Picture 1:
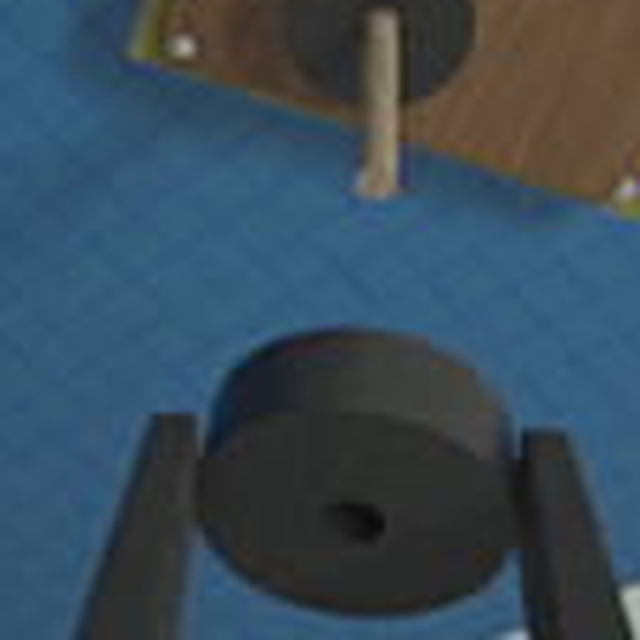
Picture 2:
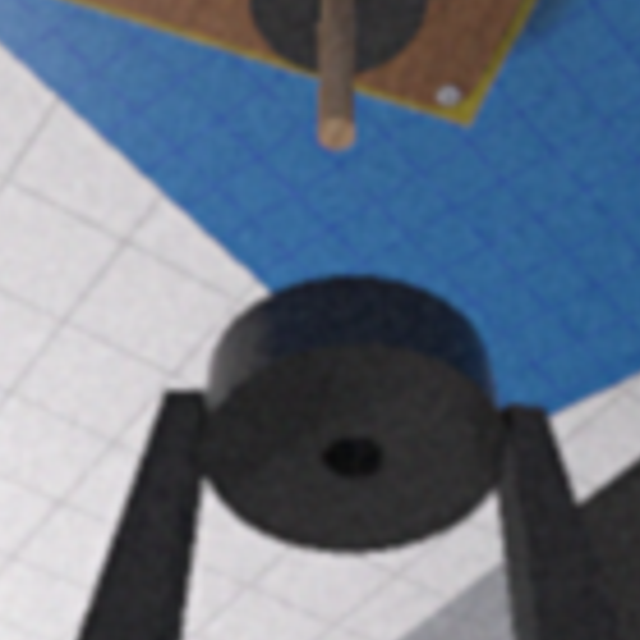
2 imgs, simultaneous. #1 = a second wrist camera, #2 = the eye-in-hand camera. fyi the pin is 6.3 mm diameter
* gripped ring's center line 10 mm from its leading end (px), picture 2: (352, 441)
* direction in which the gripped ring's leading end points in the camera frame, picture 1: [0.14, -0.58, 0.80]
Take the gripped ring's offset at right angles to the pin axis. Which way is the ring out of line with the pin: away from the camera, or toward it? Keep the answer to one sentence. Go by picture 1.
It is out of line toward the camera.
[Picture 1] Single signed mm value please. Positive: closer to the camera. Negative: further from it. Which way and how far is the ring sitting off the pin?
2
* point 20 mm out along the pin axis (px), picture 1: (376, 267)
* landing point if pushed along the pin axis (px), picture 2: (347, 145)
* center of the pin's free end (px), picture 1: (377, 183)
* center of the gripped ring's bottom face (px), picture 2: (348, 381)
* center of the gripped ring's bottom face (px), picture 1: (359, 435)
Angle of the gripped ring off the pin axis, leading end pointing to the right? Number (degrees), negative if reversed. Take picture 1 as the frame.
3
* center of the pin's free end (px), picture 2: (336, 134)
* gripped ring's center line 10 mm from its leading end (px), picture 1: (353, 503)
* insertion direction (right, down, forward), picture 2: [0.07, -0.56, 0.83]
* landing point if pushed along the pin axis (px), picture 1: (365, 171)
